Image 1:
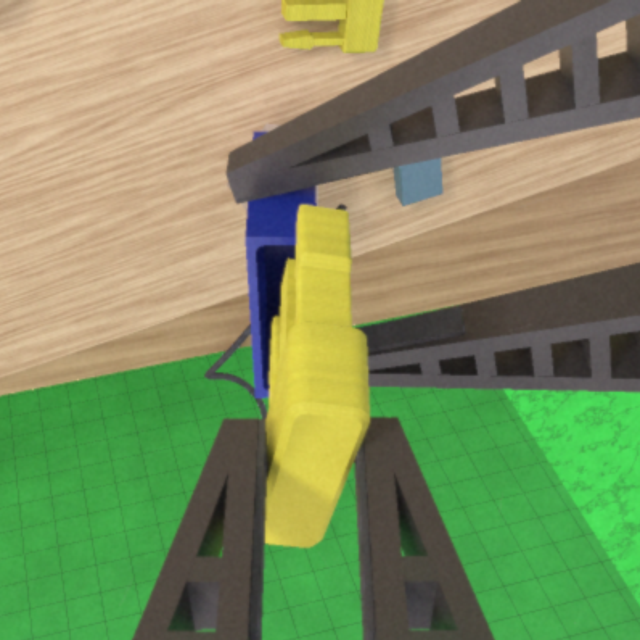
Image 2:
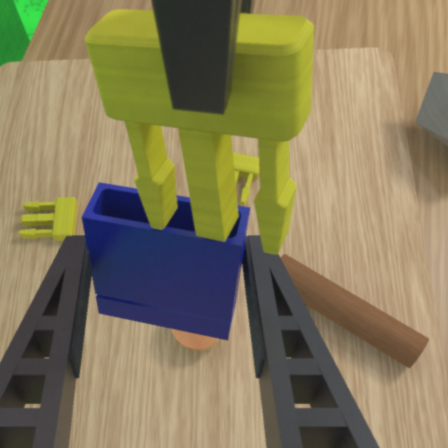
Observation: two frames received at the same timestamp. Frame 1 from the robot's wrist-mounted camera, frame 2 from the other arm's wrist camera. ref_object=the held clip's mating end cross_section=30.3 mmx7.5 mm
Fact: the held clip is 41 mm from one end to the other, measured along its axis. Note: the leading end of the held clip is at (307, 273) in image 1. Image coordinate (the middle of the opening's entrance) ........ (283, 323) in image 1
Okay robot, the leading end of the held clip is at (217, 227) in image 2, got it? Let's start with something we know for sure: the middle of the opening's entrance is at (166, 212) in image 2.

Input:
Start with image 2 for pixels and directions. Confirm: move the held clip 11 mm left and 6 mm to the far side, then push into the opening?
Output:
No. Tilt the held clip's rear end 9° right and 2° to the near side, pivoting on its leading end. Roll it 11° counterclockwise, as seen from its rear end. Then make that move, and push it straight in.

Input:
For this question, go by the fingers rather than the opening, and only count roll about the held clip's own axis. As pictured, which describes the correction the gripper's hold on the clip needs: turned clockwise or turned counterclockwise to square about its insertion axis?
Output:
It needs to be turned counterclockwise.
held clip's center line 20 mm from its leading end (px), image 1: (307, 369)
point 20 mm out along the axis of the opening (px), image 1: (281, 401)
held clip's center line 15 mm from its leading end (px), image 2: (210, 167)
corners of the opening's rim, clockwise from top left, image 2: (103, 187), (242, 211), (235, 239), (90, 213)
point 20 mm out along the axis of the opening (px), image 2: (165, 134)
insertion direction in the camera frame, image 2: [0.01, 0.64, 0.77]
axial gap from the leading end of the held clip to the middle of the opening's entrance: 2 mm
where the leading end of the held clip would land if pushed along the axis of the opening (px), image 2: (217, 235)
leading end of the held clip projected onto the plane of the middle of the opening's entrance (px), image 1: (307, 265)
